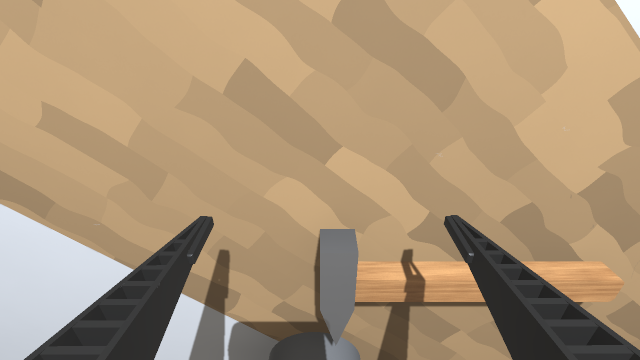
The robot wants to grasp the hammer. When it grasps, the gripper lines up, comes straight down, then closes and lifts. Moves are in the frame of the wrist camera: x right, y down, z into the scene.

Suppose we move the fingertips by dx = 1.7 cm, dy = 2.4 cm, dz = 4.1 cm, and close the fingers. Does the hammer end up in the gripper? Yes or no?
Yes
